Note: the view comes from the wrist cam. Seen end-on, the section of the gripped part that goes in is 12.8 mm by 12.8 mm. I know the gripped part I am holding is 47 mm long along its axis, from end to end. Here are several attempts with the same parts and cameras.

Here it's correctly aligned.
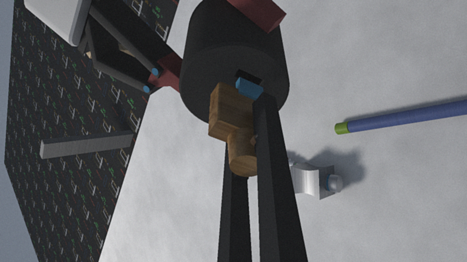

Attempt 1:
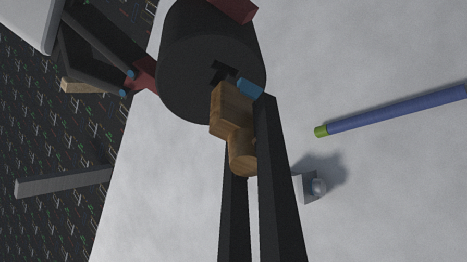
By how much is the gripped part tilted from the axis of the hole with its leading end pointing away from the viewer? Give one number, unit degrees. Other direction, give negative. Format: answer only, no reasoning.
-4

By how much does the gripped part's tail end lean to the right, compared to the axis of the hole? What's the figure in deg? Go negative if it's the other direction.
-5

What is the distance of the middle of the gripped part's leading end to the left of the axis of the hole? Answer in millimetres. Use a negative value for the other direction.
-10
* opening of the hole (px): (221, 76)
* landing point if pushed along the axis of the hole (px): (242, 82)
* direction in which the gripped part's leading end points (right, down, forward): [0.00, -0.71, 0.70]

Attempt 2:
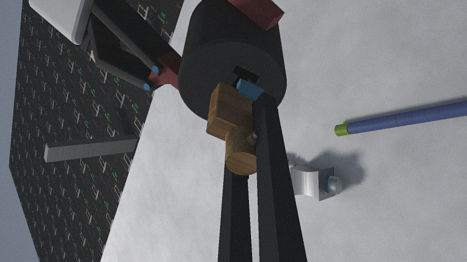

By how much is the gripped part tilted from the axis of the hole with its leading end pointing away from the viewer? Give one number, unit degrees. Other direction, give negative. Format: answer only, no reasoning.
2

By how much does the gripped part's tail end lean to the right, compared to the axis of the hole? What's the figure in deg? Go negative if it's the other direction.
-2

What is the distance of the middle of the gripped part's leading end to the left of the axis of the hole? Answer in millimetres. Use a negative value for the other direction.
-2
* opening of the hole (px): (242, 81)
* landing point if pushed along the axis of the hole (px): (245, 83)
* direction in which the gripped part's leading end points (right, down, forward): [0.04, -0.67, 0.74]

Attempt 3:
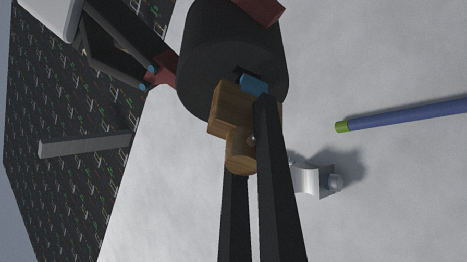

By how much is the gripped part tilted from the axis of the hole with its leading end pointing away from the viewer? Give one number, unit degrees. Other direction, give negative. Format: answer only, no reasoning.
-2

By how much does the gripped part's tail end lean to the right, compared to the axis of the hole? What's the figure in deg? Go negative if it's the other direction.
-6

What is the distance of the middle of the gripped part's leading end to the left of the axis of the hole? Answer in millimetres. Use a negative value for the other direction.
-3
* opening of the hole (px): (242, 81)
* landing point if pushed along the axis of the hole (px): (249, 84)
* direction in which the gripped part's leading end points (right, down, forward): [0.09, -0.74, 0.66]
